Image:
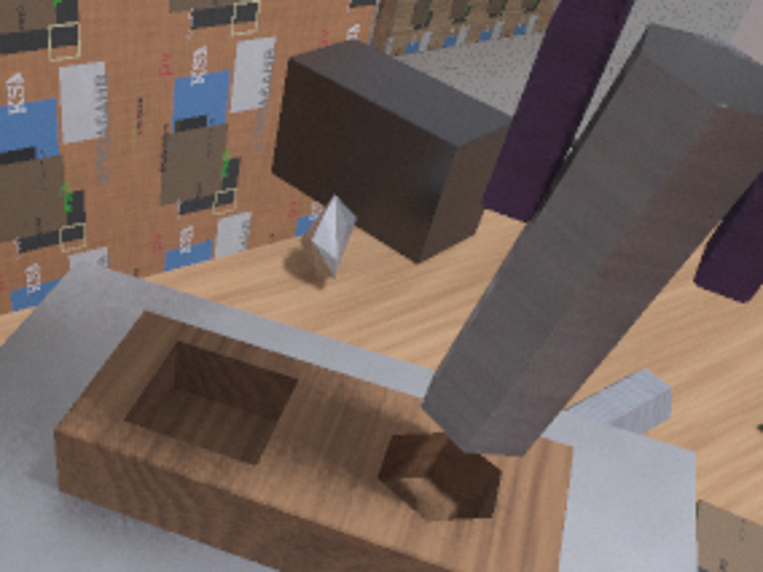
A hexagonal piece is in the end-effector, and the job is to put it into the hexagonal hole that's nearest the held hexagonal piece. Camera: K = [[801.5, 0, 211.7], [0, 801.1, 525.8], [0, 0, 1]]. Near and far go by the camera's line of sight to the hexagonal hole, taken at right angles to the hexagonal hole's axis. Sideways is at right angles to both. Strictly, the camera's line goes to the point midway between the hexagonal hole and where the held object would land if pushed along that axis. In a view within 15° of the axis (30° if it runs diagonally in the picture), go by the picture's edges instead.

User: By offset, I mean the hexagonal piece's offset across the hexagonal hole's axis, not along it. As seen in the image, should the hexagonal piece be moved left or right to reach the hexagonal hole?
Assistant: Left

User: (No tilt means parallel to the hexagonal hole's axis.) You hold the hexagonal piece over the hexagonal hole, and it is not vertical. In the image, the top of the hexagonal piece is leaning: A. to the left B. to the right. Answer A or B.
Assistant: B

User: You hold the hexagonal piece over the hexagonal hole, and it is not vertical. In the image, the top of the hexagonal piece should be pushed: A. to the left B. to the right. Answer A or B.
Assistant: A

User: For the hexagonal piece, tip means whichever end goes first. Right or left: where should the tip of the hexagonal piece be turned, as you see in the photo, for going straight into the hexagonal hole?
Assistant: right

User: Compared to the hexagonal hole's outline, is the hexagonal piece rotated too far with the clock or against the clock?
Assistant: with

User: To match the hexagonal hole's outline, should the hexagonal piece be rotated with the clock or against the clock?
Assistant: against
